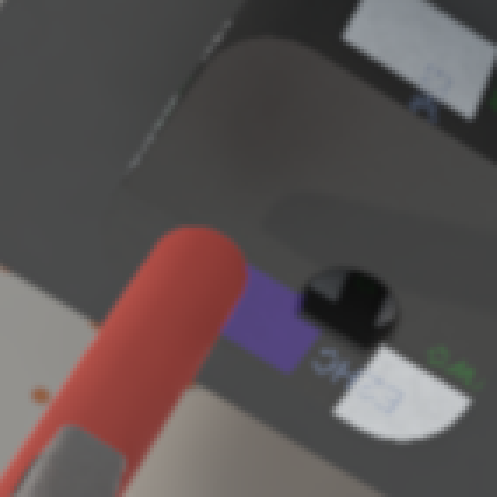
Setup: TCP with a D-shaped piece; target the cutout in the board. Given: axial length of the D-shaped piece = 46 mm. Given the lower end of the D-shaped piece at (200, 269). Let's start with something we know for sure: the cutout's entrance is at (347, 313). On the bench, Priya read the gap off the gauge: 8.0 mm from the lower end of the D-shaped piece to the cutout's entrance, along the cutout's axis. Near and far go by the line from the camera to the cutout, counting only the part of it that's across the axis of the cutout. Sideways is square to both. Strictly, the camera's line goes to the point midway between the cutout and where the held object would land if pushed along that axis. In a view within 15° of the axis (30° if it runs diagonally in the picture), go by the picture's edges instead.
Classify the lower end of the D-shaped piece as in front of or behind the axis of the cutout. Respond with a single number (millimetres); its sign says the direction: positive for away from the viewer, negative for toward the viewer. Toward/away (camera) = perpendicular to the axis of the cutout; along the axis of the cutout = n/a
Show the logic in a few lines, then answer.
Tip at (200, 269), cutout at (347, 313)
Gap along the axis ≈ 8.0 mm
Pushed straight in, it lands at (230, 212)
Its miss has a component of 47.7 px toward the viewer
Scale that way ≈ 11.29 px/mm
Offset = 47.7 / 11.29 = 4.2 mm
=> -4.2
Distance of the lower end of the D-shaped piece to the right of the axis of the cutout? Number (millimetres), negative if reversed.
-11.5
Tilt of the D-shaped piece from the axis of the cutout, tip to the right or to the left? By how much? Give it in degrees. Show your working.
Tip at (200, 269)
20 mm back along its center line: (100, 427)
If it were straight, that would be at (112, 435)
The difference has a component of 13.5 px to the left
At about 15.25 px/mm, that's 13.5 / 15.25 = 0.9 mm
Its back end leans asin(0.9 / 20) = 3° that way, so its tip points to the right
=> Right, 3°
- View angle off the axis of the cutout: 35°
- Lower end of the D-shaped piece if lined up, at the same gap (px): (322, 373)
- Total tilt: 3°
